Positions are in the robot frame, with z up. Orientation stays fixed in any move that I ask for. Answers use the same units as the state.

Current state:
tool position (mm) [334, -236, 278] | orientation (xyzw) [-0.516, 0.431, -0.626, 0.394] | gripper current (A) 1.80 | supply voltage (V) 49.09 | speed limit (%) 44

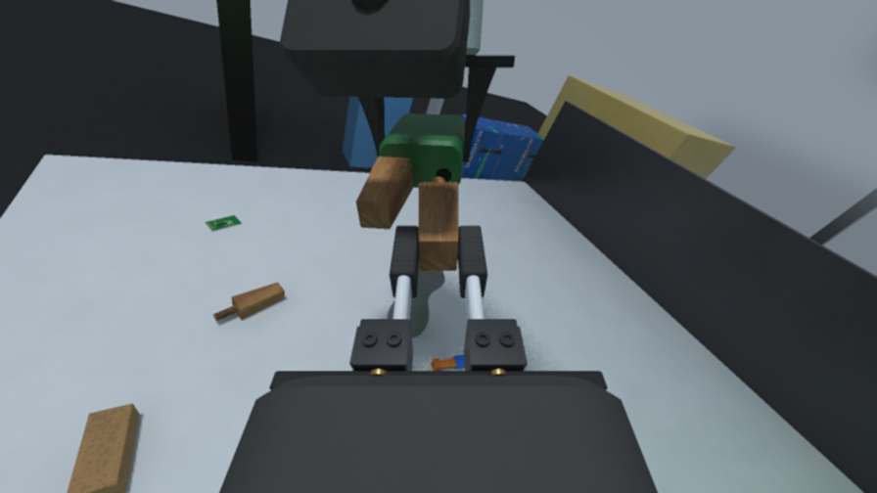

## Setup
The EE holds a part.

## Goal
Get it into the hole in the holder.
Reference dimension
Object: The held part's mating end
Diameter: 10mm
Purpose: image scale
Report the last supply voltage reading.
49.09 V

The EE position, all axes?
[334, -236, 278]
